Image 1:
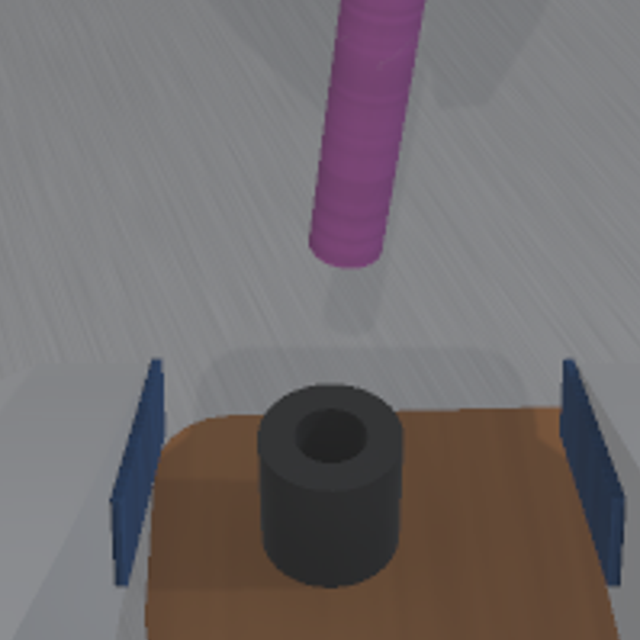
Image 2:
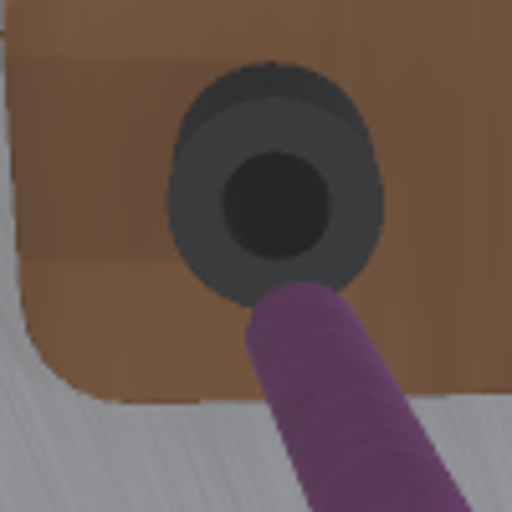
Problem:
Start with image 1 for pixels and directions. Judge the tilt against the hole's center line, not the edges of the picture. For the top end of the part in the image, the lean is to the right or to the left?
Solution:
right
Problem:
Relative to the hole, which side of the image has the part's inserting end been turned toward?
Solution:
Left
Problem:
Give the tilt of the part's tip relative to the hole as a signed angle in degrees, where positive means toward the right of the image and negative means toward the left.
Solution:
-6°
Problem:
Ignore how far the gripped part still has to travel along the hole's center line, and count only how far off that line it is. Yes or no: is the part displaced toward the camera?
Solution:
Yes
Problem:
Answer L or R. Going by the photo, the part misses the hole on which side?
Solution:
R
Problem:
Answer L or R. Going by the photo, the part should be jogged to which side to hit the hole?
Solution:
L
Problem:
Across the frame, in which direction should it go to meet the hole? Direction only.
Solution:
left
